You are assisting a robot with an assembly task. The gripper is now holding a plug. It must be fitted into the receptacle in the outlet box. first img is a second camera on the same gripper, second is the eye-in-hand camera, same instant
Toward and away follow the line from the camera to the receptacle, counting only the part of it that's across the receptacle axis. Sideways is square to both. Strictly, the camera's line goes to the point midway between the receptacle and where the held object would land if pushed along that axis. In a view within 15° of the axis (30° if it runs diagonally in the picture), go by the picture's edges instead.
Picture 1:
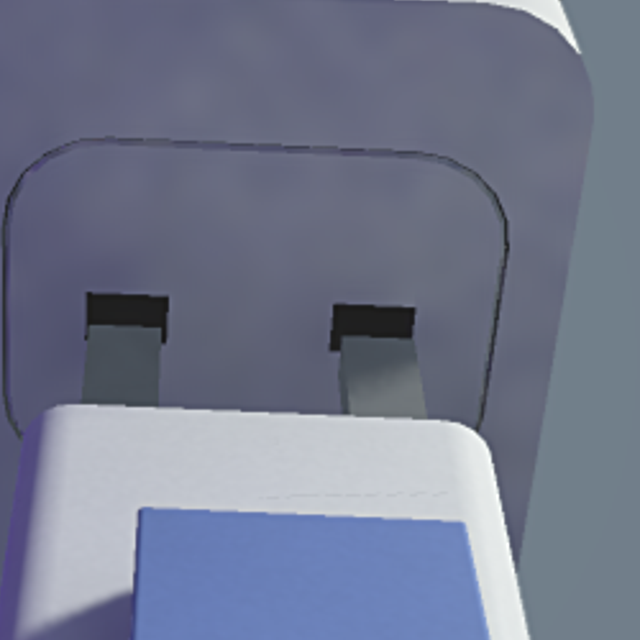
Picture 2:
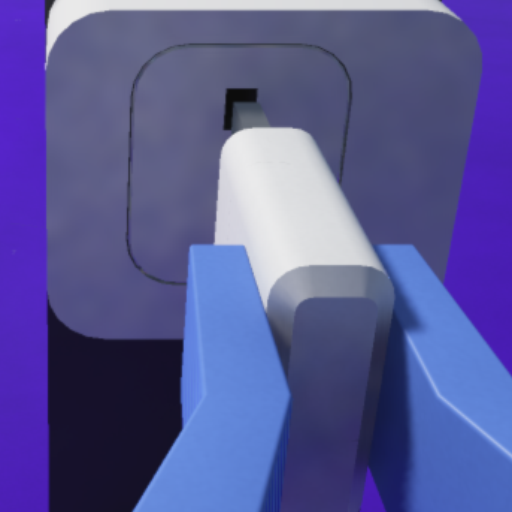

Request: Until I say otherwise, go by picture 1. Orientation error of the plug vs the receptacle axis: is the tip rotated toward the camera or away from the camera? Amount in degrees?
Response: 0 deg
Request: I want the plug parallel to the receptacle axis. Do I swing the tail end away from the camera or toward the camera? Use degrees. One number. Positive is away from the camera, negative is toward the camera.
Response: 0
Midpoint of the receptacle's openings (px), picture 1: (249, 324)
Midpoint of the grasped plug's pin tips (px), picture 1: (250, 348)
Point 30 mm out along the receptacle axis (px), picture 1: (255, 525)
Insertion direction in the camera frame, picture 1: [0.02, -0.53, 0.85]
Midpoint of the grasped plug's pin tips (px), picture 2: (239, 182)
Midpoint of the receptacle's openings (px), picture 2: (235, 171)
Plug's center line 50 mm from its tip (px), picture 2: (305, 371)
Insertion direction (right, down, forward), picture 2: [0.00, -0.42, 0.91]
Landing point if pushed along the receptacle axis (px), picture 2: (235, 171)
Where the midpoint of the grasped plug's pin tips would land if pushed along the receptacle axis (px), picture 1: (249, 324)
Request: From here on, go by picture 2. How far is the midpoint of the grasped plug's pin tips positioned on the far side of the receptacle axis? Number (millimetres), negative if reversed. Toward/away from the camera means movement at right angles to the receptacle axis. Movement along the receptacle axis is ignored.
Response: 0
